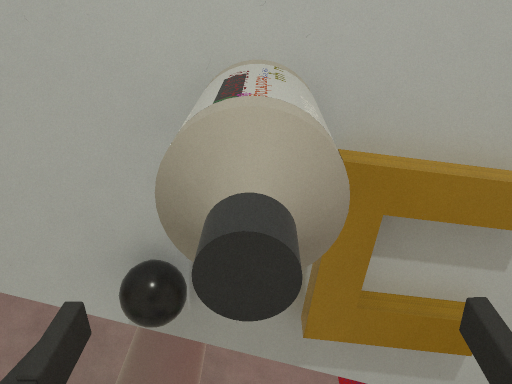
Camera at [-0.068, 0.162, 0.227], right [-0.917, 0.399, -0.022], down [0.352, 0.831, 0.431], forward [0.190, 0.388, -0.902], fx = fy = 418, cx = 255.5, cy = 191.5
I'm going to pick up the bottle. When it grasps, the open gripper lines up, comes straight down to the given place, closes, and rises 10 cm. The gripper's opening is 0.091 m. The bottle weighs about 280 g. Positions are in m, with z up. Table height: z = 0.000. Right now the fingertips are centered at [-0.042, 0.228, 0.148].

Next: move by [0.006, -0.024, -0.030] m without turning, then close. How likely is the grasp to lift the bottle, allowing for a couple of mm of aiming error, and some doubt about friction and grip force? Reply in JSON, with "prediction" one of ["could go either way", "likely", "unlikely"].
{"prediction": "unlikely"}

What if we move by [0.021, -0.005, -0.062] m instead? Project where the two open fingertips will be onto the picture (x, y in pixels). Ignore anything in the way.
[97, 210] and [333, 206]

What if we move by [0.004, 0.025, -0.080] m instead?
[181, 233] and [387, 230]
